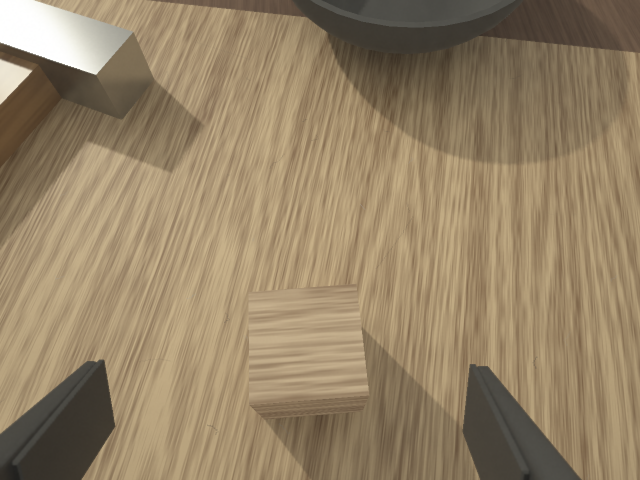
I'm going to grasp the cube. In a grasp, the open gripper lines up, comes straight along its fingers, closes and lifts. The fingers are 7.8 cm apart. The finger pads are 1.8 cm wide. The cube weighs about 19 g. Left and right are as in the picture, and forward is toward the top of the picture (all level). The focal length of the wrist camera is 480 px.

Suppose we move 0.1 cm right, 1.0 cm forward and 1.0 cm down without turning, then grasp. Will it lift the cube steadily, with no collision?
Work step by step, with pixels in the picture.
Open fingertips: (140, 357) and (453, 360)
Their height above the table: 4.3 cm
Way in: clear.
Between the pads: nothing. They close 0.8 cm short of it.
Answer: No
